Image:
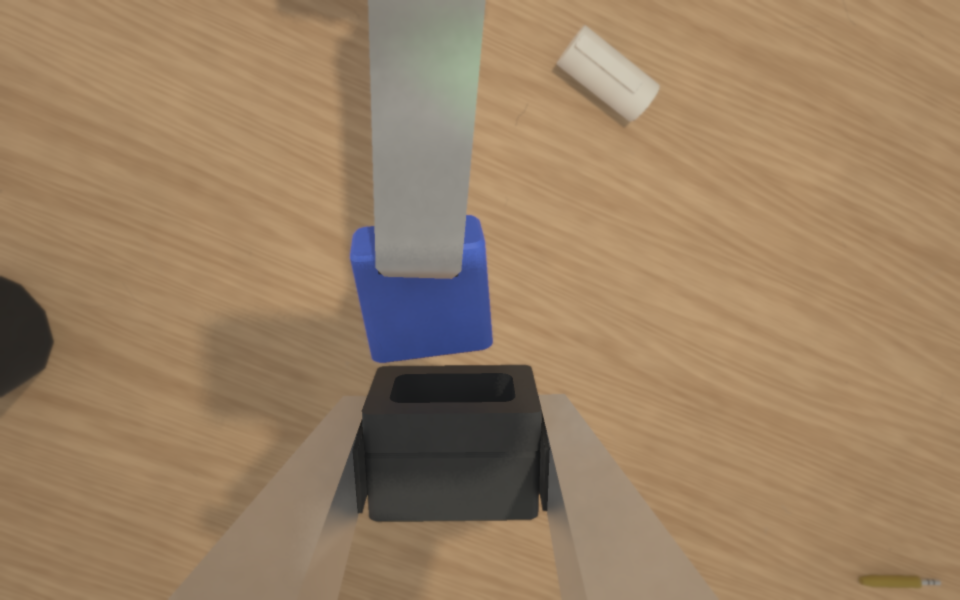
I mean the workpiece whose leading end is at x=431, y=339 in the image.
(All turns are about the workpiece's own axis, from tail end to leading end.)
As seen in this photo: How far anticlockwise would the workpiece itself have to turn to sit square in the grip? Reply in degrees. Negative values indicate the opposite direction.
2
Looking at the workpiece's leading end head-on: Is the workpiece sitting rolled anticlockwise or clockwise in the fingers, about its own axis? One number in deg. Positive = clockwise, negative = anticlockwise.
-2
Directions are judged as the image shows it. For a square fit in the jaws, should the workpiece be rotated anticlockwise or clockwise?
Anticlockwise
